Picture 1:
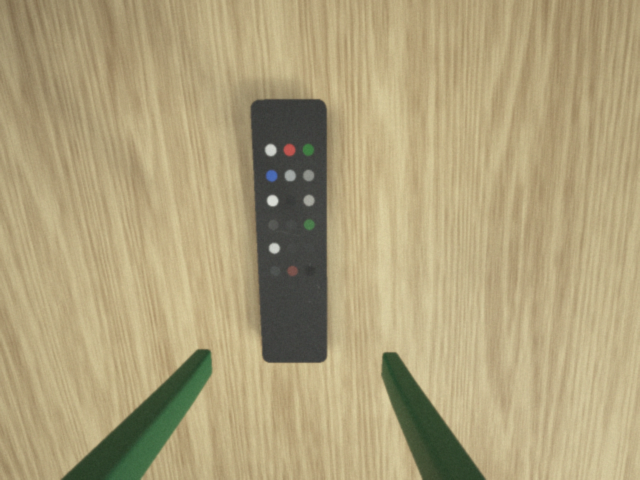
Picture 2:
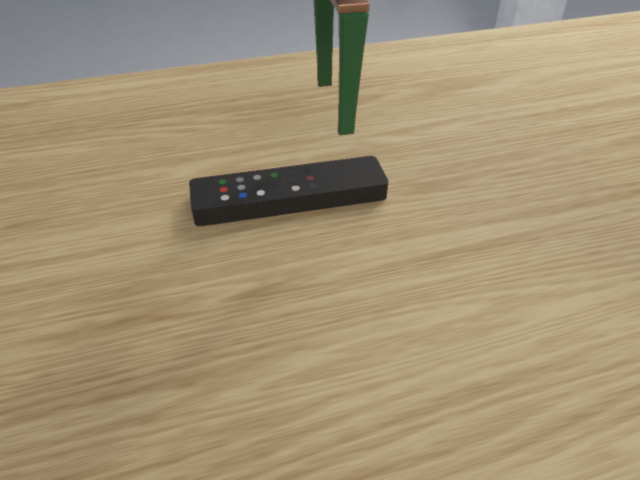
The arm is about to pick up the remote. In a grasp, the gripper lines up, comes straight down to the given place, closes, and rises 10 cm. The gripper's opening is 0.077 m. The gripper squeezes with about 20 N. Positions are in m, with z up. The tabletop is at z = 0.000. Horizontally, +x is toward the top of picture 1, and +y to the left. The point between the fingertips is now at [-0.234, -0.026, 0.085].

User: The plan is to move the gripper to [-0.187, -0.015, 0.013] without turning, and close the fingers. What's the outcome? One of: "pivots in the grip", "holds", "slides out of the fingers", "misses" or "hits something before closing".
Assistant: holds

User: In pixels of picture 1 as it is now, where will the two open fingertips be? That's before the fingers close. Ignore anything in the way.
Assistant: [234, 235] and [344, 237]

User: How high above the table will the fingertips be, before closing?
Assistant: 0.013 m
